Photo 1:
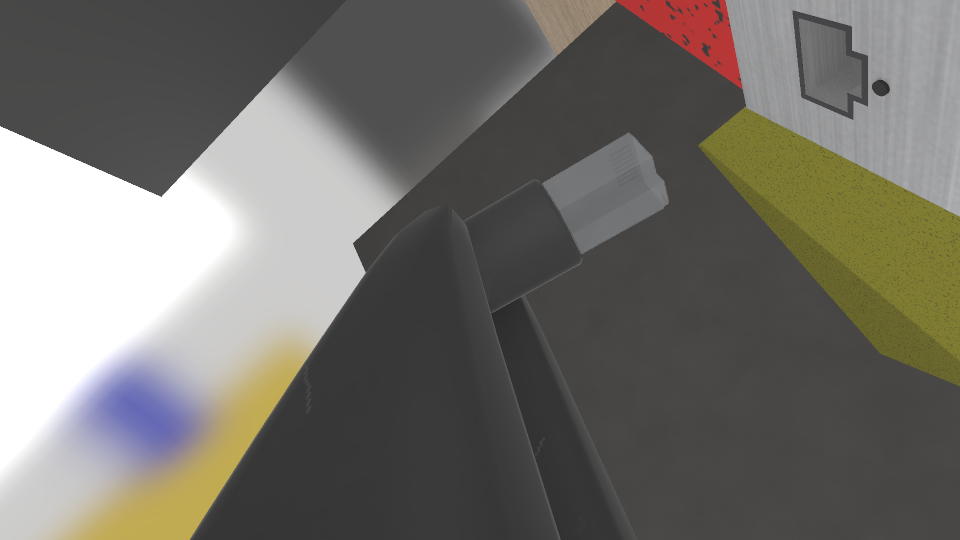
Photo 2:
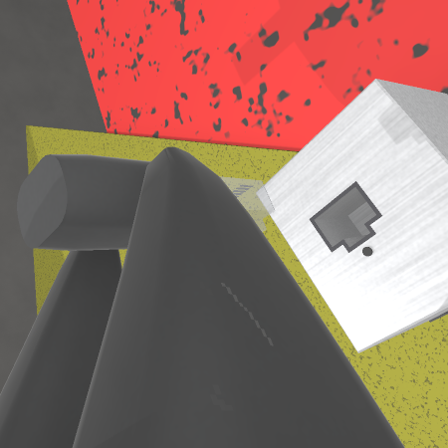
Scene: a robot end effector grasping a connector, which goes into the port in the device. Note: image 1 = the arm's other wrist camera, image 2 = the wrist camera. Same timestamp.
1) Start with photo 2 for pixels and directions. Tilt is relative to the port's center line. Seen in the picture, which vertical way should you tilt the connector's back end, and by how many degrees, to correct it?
Down, 4.7°
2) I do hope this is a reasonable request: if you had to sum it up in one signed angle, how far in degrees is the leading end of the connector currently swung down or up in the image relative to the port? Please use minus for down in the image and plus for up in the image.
-4.7°
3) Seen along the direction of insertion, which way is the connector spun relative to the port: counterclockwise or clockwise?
It's spun clockwise.
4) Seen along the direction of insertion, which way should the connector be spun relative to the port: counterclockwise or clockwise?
It should be spun counterclockwise.
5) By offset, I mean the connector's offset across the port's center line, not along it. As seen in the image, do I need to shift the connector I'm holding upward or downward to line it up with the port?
downward
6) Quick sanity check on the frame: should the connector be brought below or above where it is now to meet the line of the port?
Below
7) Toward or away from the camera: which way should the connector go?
Toward the camera
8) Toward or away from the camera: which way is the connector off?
Away from the camera
